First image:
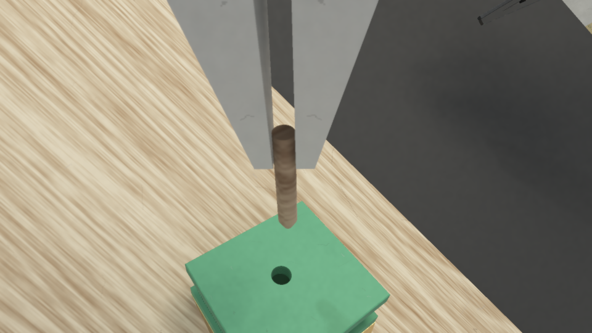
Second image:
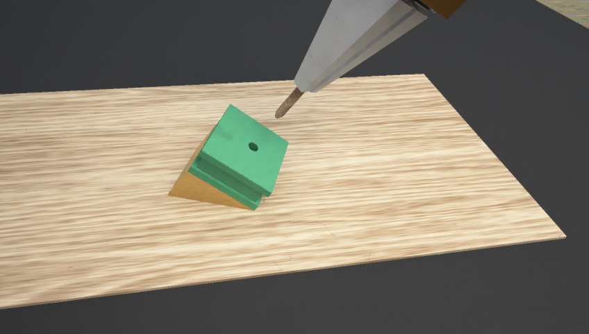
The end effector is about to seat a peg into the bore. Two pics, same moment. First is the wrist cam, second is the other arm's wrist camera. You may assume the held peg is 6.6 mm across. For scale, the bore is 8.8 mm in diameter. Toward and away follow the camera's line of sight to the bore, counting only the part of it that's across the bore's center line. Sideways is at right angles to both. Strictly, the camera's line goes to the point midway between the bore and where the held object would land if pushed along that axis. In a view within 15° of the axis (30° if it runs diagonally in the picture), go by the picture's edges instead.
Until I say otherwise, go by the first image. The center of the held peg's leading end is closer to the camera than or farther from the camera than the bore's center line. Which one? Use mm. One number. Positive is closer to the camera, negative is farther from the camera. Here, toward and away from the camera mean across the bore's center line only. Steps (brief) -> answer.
The first image: tip at [288, 225], bore at [281, 275]
The second image: tip at [276, 116], bore at [253, 146]
Let g be the gap along the axis, d the offset away from the first image's camera, and s the offset to the right in the first image
s ≈ 0.2 mm
In the first image it looks 17.0 mm out along the axis: 0.48 g + 0.88 d = 17.0
In the second image it looks 27.7 mm out along the axis: 0.75 g - 0.35 d - 0.56 s = 27.7
Solving: g = 36.7 mm, d = -0.7 mm
Final answer: 0.7
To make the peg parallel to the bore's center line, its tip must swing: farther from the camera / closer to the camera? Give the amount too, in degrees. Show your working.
If it were straight, the peg would be seen about 36° from end-on
It's seen about 35° from end-on
Its back end leans 36 - 35 = 1° closer to the camera, so its tip points farther from the camera
Final answer: 1° closer
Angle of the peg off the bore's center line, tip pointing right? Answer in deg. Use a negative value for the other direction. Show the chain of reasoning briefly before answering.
Tip at [288, 225]
30 mm back along its center line: [285, 165]
If it were straight, that would be at [295, 165]
The difference has a component of 10.3 px left
At about 3.38 px/mm, that's 10.3 / 3.38 = 3.0 mm
Its back end leans asin(3.0 / 30) = 6° that way, so its tip points right
Final answer: 6
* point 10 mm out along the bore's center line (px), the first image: [282, 262]
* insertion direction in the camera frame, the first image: [-0.08, 0.71, 0.70]
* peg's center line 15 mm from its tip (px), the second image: [288, 103]
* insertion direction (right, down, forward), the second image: [-0.54, 0.54, 0.64]
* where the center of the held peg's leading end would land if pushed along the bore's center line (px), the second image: [252, 146]
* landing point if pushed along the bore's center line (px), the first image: [281, 276]
